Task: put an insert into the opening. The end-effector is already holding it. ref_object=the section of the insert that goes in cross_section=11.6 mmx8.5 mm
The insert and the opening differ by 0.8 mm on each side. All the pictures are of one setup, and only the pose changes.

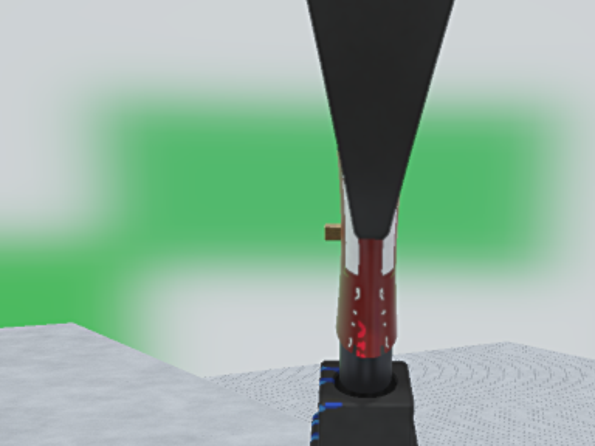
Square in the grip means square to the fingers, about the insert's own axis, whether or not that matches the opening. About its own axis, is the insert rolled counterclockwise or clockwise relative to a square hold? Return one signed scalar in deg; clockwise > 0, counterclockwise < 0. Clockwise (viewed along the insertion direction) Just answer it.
0
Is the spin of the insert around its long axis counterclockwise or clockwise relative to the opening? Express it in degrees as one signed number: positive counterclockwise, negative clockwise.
0
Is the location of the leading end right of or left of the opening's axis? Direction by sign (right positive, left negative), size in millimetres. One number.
0.0
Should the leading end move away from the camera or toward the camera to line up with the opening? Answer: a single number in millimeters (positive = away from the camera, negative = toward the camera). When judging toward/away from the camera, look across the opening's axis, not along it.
0.0
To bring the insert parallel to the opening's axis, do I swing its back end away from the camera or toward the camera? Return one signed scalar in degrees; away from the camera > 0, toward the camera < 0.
0
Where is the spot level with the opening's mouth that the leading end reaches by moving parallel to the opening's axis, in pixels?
(365, 380)

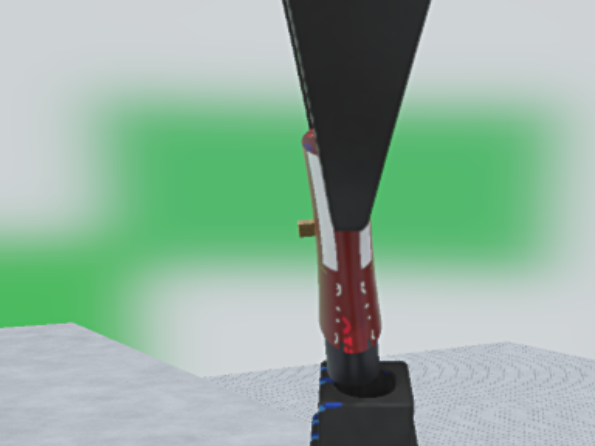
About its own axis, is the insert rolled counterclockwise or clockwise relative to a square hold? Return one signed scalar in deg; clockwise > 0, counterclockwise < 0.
+1
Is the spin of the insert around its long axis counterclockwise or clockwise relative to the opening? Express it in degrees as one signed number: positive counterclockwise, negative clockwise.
+4
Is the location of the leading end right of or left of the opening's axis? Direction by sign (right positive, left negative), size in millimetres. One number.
-1.9
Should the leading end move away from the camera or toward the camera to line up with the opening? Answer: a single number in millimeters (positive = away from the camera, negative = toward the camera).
+0.1
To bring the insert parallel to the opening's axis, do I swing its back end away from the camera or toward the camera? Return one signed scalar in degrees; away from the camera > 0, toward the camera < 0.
+2
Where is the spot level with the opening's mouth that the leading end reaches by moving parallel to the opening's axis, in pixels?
(353, 380)

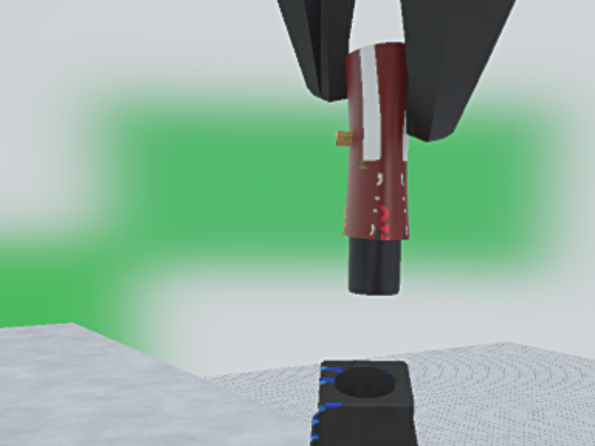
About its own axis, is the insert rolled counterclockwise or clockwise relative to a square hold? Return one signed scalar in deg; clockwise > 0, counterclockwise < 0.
+28
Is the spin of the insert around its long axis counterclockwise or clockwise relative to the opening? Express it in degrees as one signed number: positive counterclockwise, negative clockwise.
+10
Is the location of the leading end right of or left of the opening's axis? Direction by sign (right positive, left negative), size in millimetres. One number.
+1.0
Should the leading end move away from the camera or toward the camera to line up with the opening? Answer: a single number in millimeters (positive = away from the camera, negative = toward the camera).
-9.1
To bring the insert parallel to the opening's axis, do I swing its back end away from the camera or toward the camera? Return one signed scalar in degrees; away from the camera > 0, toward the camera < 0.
-12
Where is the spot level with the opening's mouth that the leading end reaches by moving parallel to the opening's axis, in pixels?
(371, 359)

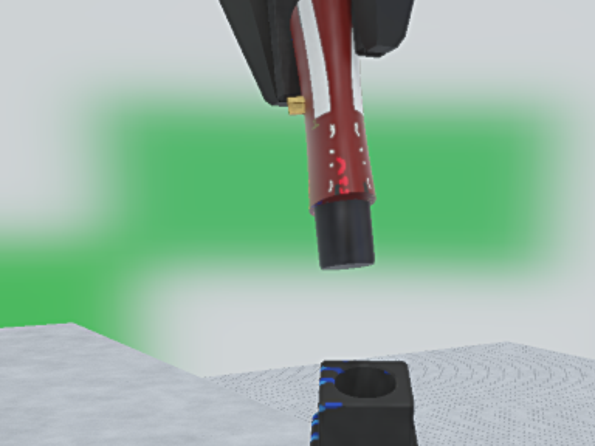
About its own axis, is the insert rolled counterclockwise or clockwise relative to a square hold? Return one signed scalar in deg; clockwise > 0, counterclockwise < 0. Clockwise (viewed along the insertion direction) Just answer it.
+25
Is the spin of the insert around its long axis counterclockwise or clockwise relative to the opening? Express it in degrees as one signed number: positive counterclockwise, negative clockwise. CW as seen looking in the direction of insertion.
+8
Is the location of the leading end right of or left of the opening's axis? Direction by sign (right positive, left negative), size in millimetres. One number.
-3.1
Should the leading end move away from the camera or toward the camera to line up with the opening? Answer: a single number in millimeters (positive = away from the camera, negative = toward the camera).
0.0
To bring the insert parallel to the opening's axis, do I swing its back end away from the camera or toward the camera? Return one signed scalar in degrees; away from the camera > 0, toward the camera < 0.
-20
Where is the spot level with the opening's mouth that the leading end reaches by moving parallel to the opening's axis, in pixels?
(346, 379)

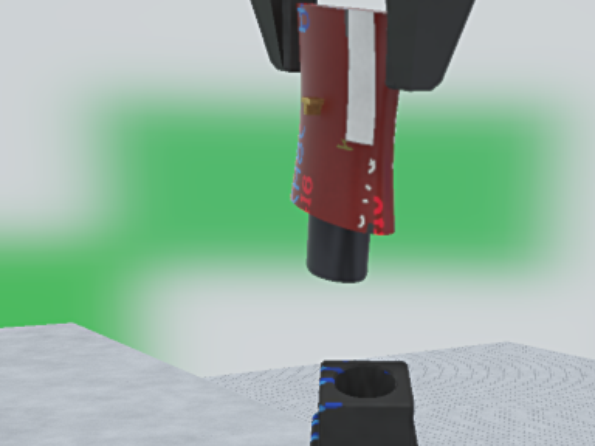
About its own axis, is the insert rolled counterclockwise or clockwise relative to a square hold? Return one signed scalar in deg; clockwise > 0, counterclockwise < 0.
+1
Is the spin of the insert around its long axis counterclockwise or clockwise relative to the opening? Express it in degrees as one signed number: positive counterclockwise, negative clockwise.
+30
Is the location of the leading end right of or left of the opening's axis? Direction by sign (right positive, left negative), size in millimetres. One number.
-4.8
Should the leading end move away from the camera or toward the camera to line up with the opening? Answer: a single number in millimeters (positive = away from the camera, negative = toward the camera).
+0.1
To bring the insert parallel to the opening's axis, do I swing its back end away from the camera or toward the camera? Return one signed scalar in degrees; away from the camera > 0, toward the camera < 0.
0
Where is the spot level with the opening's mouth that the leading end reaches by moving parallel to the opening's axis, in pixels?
(335, 380)

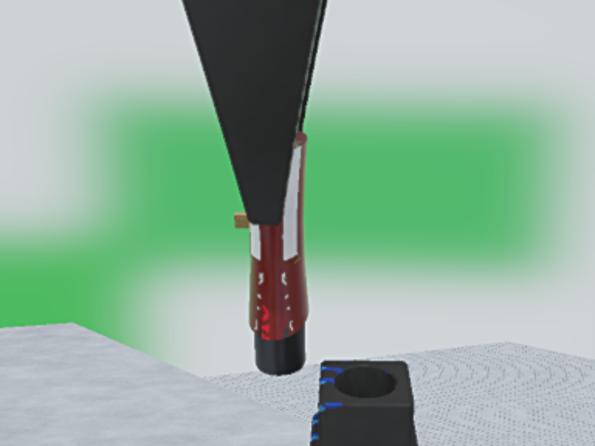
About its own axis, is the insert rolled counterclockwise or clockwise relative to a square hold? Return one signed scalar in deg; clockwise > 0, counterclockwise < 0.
0
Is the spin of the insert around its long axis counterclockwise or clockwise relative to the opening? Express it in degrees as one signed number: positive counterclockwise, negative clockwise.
0
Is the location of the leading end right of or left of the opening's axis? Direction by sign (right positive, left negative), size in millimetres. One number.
-14.0
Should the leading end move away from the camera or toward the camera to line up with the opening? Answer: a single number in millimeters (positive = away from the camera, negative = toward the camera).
-6.8
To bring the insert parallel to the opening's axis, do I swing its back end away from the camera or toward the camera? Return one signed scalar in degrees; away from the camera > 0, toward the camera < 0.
0
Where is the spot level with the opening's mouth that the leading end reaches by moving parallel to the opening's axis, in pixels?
(280, 364)

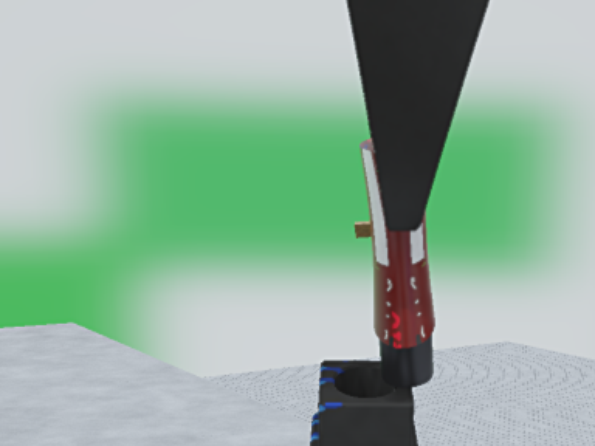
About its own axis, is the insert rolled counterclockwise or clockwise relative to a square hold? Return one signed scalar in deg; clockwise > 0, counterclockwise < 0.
+3
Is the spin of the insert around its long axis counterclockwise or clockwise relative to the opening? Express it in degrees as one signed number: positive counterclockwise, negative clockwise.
-3
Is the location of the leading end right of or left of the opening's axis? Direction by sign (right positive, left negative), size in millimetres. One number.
+6.8
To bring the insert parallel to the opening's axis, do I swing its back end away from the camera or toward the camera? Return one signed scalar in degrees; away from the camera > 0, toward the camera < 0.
-3
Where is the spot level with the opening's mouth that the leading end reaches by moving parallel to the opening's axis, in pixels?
(407, 381)
